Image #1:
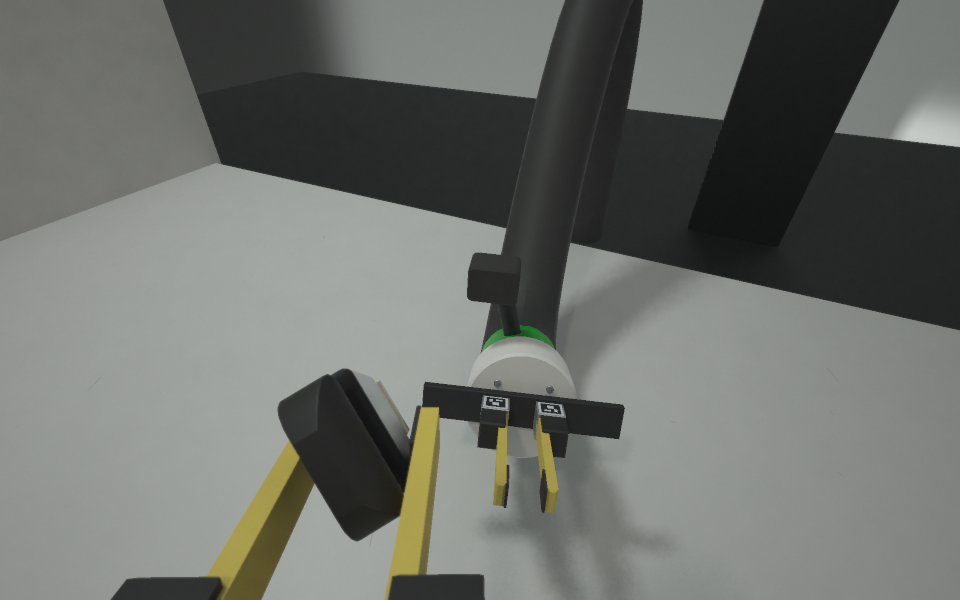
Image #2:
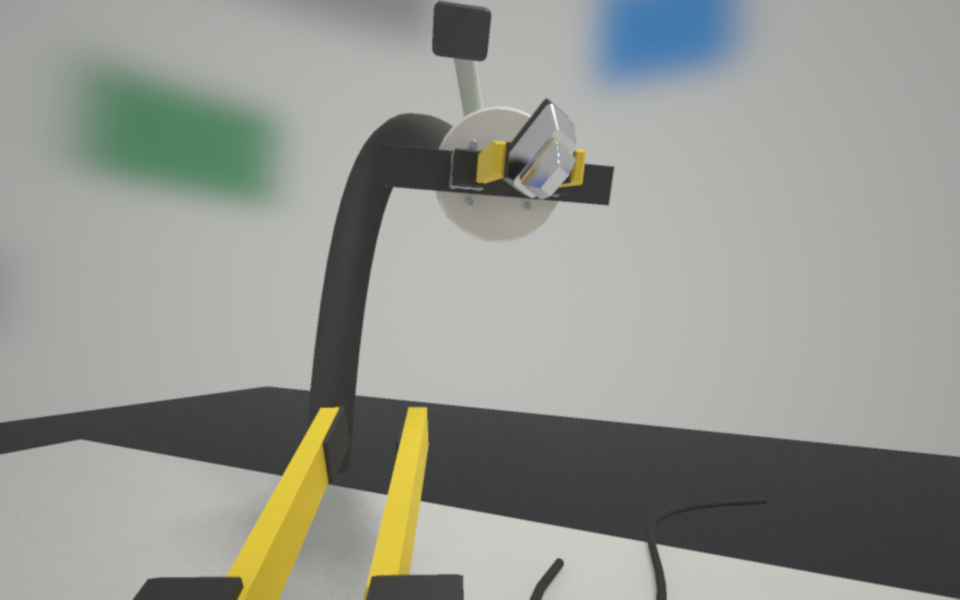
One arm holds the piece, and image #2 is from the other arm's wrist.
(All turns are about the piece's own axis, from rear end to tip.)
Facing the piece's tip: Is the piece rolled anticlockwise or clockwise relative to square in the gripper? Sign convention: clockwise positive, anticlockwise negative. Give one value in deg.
31
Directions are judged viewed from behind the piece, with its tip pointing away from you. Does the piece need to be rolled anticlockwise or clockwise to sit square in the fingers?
clockwise
